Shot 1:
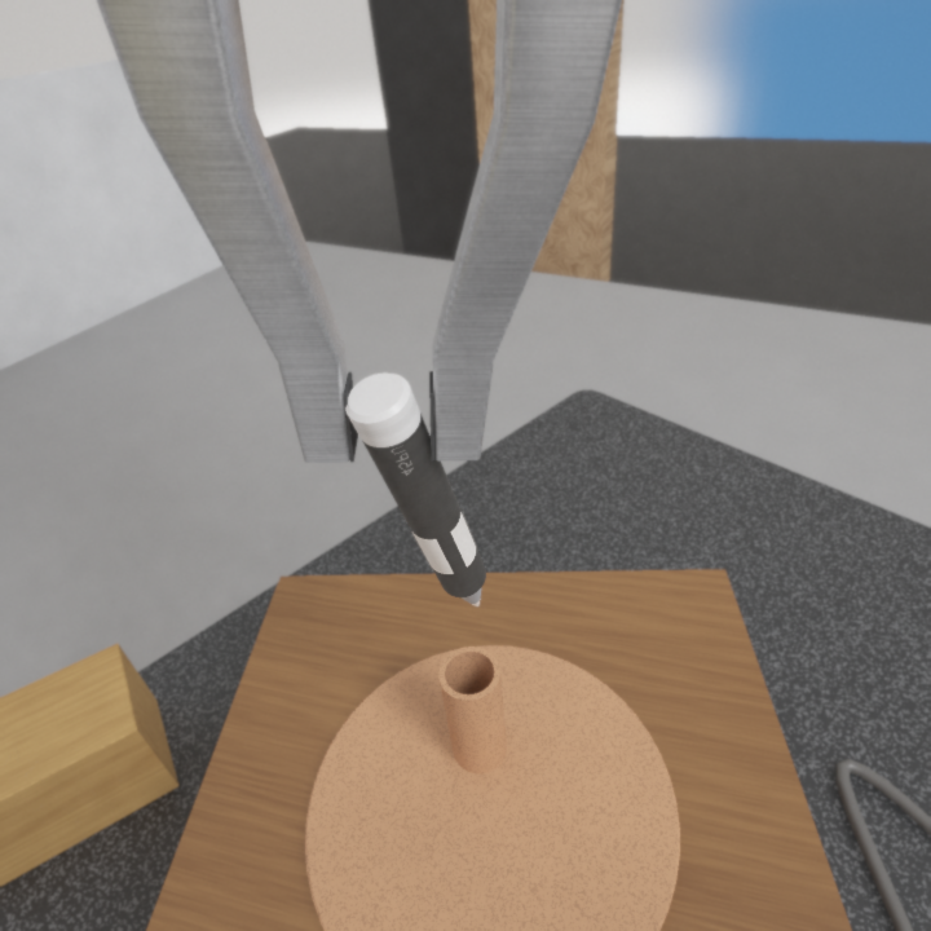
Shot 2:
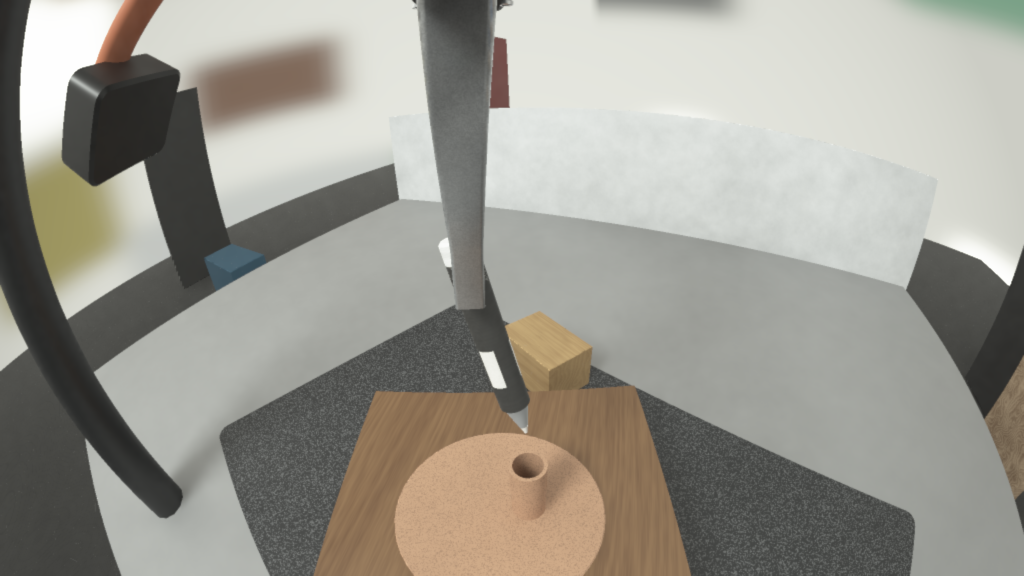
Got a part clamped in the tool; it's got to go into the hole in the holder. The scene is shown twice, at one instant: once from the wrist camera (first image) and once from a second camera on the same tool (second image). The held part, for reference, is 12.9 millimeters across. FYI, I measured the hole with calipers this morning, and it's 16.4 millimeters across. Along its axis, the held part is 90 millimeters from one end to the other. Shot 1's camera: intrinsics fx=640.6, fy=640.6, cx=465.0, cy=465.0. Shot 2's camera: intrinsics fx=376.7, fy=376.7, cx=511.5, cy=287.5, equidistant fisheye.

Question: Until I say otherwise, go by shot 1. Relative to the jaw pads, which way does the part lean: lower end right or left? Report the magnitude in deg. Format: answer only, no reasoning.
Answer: right, 14 degrees

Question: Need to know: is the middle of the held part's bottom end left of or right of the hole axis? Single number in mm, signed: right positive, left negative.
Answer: 5

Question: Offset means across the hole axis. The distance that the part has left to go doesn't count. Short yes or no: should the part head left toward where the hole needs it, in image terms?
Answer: Yes

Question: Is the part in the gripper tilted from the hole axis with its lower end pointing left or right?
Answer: right

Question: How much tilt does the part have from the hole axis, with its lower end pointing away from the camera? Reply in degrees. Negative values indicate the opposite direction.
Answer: 13

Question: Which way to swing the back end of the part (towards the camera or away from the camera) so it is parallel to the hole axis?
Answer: away

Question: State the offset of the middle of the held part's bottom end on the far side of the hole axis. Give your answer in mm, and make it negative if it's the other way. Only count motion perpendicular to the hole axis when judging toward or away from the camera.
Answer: -1

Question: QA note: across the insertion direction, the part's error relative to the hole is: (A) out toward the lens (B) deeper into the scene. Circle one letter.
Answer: A
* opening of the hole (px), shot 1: (469, 672)
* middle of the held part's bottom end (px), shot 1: (477, 604)
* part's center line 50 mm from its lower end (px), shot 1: (432, 511)
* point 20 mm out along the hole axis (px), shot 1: (464, 634)
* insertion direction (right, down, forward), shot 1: [0.09, 0.79, 0.61]
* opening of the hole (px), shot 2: (528, 465)
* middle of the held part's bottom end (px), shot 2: (526, 432)
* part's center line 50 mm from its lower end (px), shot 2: (491, 338)
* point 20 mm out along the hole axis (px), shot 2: (527, 442)
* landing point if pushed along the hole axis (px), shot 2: (527, 473)
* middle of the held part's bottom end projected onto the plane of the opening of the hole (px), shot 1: (484, 673)

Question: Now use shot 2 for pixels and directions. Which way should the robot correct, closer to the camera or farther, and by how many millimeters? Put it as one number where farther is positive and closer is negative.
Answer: +5 mm
